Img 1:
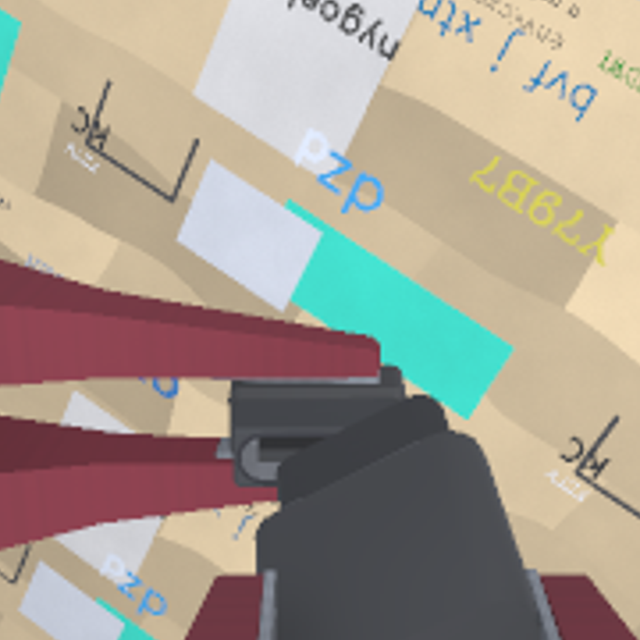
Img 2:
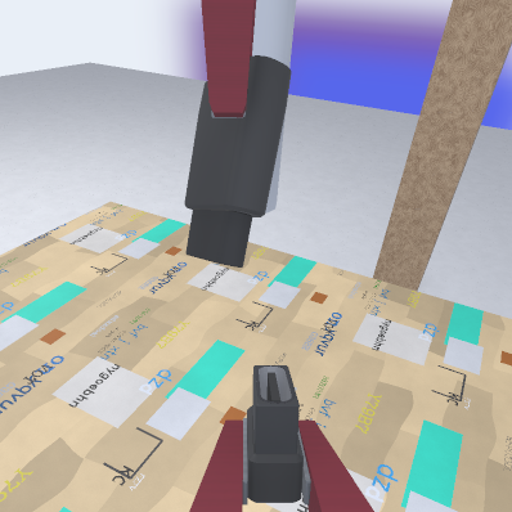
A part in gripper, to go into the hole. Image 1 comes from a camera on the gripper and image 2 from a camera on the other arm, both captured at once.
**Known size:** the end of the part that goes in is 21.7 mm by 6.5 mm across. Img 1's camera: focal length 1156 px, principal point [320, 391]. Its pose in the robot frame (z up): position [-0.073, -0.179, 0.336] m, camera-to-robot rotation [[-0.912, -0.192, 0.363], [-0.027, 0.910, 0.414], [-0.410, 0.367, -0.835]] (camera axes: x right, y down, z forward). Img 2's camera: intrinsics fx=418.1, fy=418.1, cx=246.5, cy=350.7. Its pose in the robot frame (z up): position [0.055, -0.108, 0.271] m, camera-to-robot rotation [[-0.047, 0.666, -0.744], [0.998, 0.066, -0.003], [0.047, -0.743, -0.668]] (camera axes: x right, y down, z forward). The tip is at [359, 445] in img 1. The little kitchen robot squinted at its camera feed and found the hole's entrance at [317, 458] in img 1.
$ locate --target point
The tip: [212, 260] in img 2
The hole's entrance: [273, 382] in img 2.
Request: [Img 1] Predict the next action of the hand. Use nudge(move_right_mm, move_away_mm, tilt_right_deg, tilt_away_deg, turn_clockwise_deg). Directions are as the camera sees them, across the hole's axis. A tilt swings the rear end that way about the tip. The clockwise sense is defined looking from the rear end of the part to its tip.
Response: nudge(-5.5, 14.2, -4, -11, 29)
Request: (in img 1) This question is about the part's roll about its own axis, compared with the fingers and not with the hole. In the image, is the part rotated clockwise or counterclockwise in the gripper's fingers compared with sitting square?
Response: counterclockwise
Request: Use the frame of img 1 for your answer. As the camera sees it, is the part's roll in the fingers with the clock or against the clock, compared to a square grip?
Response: against the clock
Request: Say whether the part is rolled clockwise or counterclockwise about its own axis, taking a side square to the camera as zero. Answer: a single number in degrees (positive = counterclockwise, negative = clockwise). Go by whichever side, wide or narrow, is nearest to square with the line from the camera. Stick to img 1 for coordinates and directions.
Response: 19
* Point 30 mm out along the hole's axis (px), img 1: [315, 563]
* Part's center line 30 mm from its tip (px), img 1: [393, 623]
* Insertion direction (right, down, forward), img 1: [0.00, -0.36, 0.93]
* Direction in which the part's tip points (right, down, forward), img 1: [-0.08, -0.53, 0.84]
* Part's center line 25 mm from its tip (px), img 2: [233, 143]
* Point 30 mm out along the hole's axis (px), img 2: [277, 251]
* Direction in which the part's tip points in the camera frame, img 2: [-0.20, 0.96, 0.22]
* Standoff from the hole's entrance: 27.4 mm
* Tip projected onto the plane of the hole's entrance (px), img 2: [214, 374]
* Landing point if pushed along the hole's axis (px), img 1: [353, 365]
